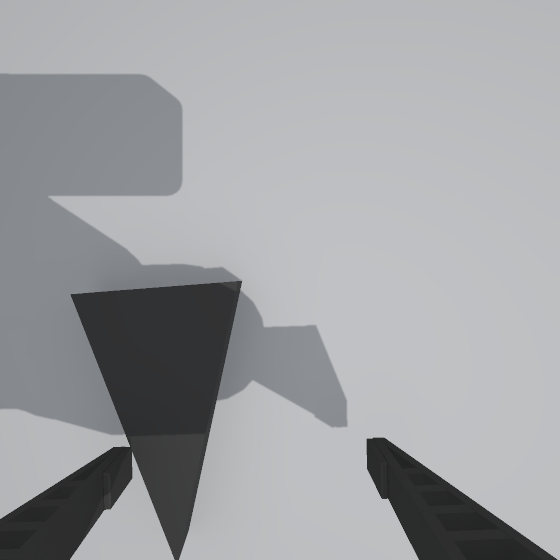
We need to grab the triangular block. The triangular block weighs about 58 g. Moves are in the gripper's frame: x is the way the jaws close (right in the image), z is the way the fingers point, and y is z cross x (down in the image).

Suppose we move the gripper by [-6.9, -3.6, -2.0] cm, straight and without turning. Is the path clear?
Yes

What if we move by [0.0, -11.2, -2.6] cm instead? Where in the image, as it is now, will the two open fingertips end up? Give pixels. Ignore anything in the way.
[86, 124] and [380, 119]
